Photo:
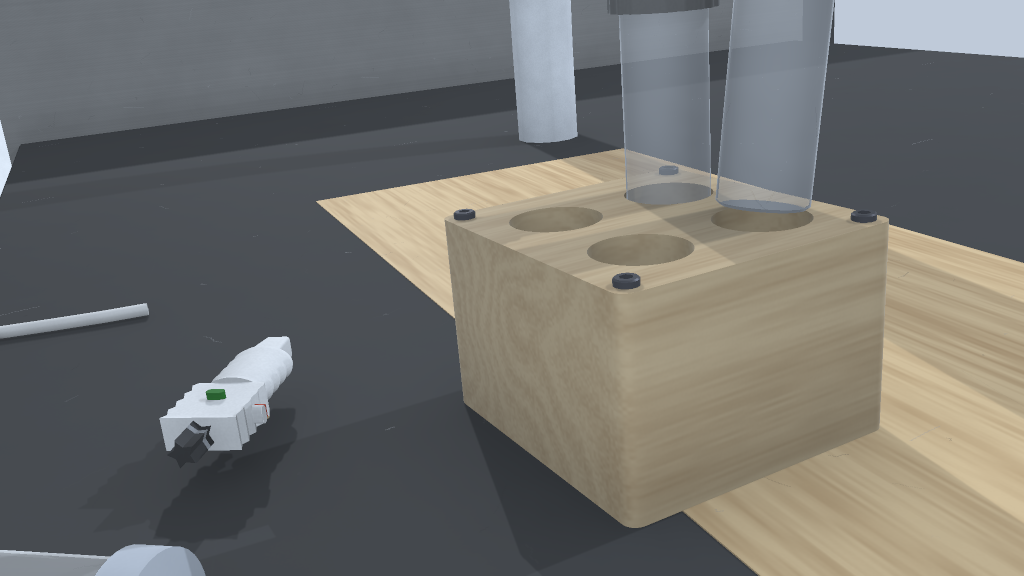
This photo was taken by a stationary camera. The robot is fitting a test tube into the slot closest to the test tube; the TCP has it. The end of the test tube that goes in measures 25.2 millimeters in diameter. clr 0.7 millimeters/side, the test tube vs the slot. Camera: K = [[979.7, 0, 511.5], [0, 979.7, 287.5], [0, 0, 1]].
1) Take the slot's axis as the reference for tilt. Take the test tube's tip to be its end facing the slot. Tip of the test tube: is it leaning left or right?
Left.

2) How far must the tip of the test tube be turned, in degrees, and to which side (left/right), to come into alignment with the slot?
5 degrees, right

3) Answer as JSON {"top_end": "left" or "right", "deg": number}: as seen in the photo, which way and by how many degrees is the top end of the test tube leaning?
{"top_end": "right", "deg": 5}

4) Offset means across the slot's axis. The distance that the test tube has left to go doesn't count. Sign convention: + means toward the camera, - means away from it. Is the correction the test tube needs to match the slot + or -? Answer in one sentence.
The correction is +.

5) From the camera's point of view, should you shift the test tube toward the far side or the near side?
The near side

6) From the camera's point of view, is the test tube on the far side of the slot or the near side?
The far side

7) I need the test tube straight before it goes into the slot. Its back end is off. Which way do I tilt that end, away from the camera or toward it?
Toward the camera.
